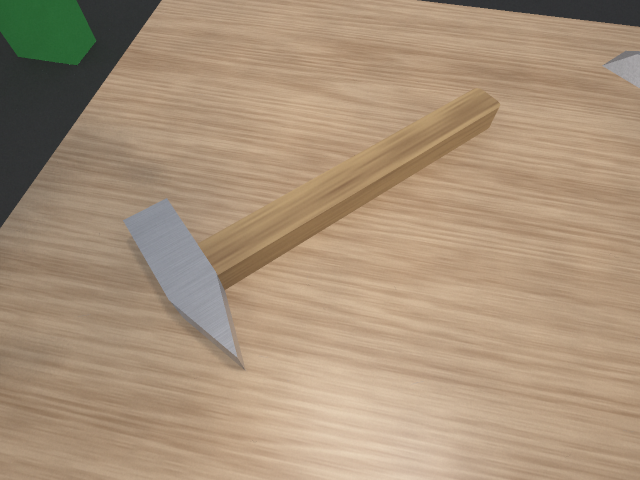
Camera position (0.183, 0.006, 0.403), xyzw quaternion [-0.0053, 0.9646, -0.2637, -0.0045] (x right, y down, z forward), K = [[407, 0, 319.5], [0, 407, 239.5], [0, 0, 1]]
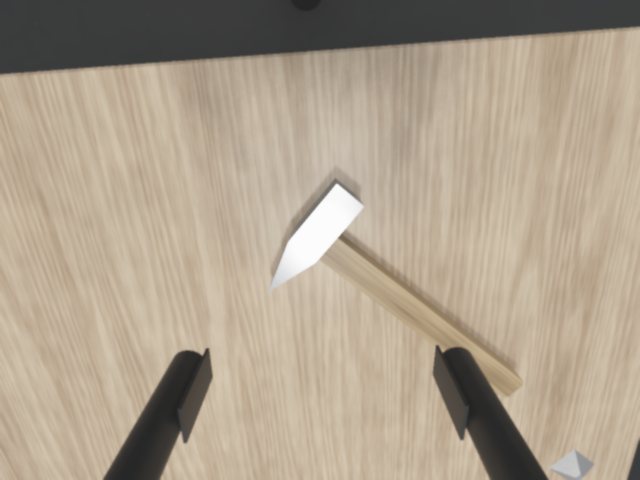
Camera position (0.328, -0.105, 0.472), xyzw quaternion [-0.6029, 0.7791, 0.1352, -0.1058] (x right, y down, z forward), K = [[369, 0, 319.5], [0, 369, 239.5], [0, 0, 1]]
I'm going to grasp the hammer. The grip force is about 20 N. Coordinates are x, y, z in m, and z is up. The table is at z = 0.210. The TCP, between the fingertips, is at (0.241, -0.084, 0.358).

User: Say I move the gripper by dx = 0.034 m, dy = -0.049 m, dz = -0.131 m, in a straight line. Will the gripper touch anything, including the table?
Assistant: No.
